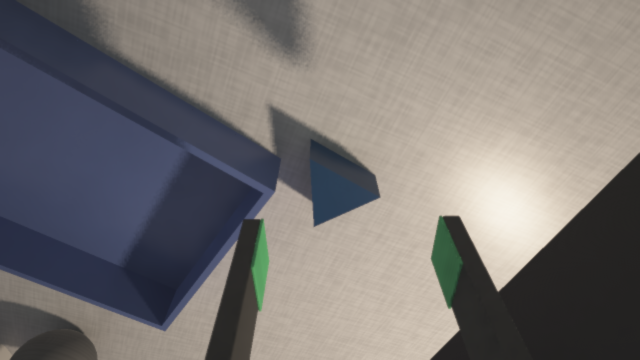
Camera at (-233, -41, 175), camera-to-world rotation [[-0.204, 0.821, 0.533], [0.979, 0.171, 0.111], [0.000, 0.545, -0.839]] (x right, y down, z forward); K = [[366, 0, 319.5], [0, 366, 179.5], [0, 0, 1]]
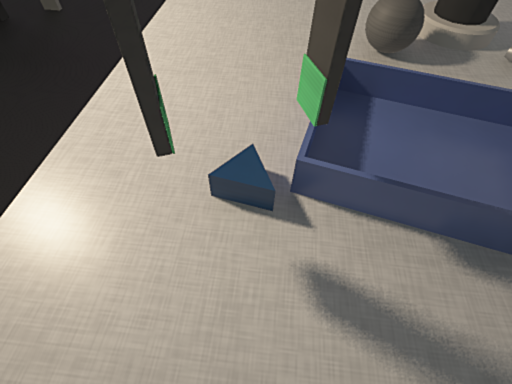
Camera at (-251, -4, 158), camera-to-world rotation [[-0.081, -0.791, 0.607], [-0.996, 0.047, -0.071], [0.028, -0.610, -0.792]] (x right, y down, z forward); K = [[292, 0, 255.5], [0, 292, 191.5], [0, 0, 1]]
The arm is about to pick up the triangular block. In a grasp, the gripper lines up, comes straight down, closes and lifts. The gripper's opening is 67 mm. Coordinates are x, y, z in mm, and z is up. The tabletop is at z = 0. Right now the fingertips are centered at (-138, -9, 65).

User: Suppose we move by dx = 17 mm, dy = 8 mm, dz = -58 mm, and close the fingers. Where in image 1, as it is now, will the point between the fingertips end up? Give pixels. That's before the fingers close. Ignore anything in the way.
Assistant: (349, 192)

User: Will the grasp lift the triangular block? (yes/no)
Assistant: yes
